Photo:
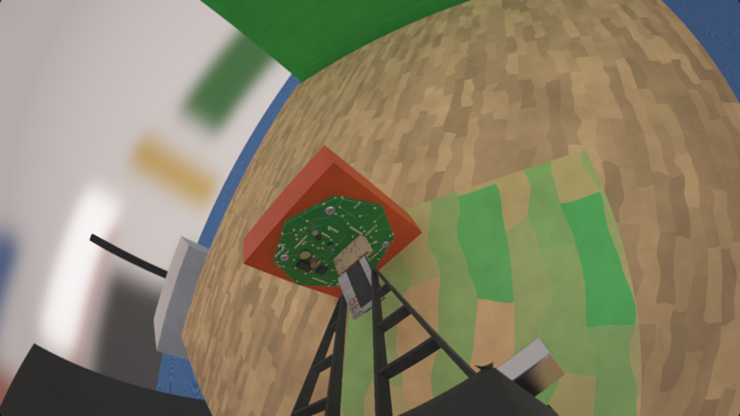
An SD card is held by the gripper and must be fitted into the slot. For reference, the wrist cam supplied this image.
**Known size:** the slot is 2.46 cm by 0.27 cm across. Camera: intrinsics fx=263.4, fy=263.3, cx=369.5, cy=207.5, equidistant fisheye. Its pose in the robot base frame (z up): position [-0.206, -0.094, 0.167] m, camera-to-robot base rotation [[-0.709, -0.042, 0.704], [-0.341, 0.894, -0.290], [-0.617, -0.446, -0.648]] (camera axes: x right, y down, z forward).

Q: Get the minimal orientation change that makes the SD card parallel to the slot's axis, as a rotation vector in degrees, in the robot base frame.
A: [0, 1, 0]

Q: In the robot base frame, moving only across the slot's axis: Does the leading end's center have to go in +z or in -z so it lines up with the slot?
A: -z

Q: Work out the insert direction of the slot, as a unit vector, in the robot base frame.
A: [0.78, -0.62, 0.00]

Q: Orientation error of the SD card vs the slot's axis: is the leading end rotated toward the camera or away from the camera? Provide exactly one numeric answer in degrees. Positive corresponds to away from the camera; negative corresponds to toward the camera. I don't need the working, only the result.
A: 0

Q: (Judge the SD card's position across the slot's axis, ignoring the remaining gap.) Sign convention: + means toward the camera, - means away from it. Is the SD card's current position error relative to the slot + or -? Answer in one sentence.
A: The error is +.

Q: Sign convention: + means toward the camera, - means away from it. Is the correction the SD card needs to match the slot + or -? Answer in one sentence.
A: The correction is -.

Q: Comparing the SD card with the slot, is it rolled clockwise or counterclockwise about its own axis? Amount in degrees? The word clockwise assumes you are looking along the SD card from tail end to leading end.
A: Clockwise, 1 deg

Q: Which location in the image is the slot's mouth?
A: (355, 263)

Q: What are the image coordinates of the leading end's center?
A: (351, 267)

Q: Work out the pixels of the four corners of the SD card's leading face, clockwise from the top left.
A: (337, 278), (363, 255), (366, 256), (339, 279)

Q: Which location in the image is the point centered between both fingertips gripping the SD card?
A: (359, 284)

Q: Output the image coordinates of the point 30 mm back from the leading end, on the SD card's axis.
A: (368, 306)

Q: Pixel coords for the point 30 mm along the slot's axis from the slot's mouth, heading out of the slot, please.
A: (371, 299)

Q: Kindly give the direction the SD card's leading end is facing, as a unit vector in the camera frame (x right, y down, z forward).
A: [-0.36, -0.59, 0.72]

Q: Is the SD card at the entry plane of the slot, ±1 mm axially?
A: No

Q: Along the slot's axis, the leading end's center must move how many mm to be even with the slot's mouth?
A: 6.4 mm

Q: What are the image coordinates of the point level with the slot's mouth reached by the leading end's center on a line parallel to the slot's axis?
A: (348, 260)

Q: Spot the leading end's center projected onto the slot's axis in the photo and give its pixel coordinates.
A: (358, 270)

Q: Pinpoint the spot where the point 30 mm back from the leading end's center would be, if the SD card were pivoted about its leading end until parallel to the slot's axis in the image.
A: (367, 306)
